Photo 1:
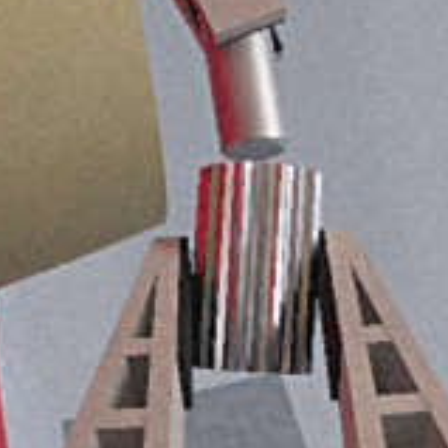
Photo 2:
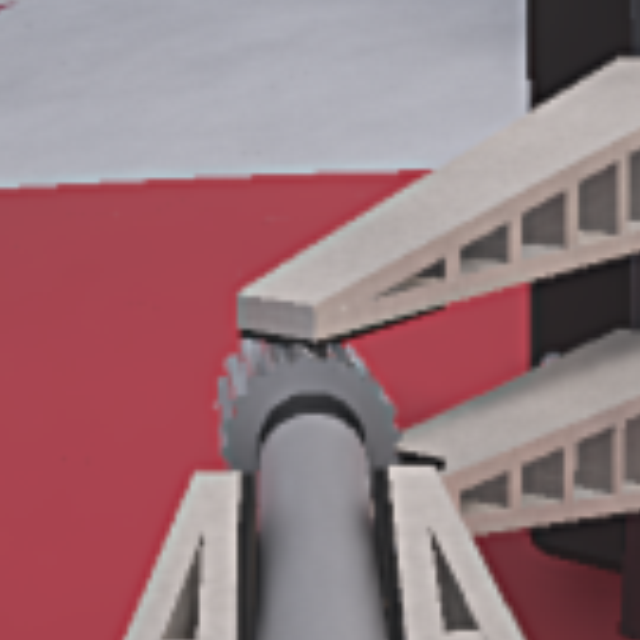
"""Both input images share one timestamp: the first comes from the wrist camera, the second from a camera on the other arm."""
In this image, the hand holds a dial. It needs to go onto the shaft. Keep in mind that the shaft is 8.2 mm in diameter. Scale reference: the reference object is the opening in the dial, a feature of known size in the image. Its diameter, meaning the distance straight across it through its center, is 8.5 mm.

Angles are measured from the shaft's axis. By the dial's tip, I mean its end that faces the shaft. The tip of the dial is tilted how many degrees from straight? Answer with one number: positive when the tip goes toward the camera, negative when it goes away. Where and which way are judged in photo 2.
+12.3°
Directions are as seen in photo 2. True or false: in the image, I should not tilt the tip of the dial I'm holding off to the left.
False
